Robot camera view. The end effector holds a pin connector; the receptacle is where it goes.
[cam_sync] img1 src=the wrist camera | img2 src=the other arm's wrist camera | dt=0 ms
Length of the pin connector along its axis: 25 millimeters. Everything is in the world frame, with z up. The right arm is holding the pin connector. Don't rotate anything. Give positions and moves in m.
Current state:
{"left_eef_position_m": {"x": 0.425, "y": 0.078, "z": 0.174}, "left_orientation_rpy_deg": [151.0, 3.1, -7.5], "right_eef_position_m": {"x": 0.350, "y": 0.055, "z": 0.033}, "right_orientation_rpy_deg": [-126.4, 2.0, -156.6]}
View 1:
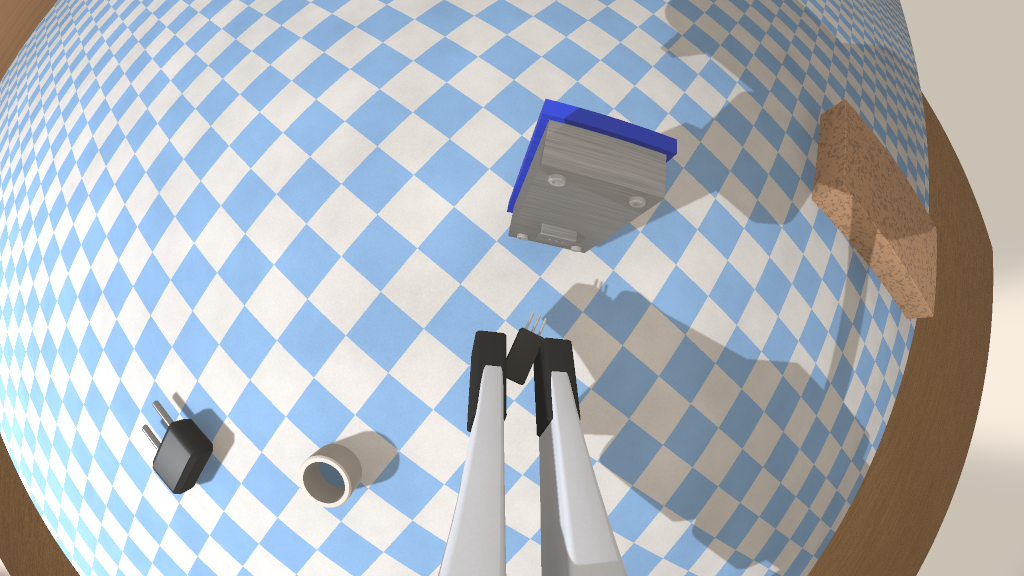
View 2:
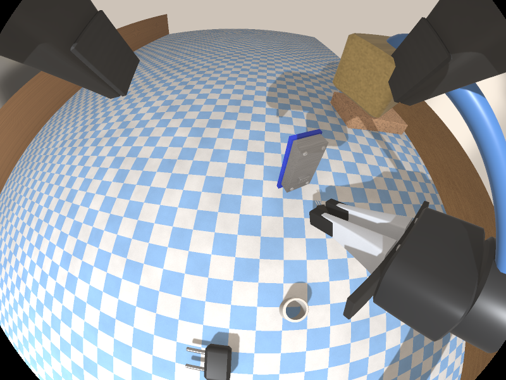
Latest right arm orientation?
[-126.4, 2.0, -156.6]
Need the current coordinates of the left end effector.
{"x": 0.425, "y": 0.078, "z": 0.174}
